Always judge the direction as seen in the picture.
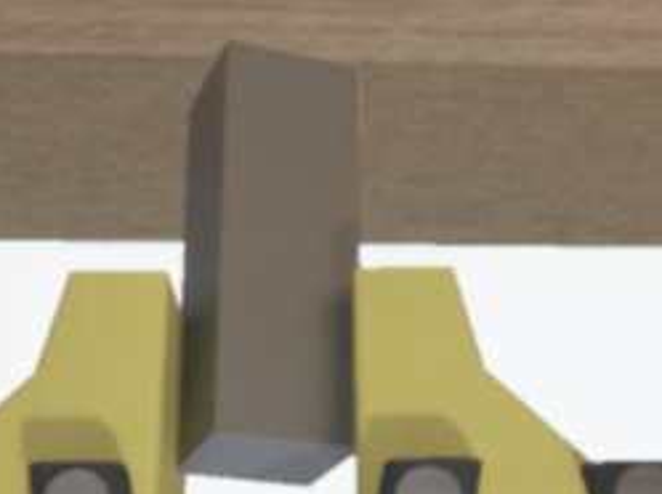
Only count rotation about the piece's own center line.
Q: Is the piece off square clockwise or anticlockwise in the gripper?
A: Clockwise
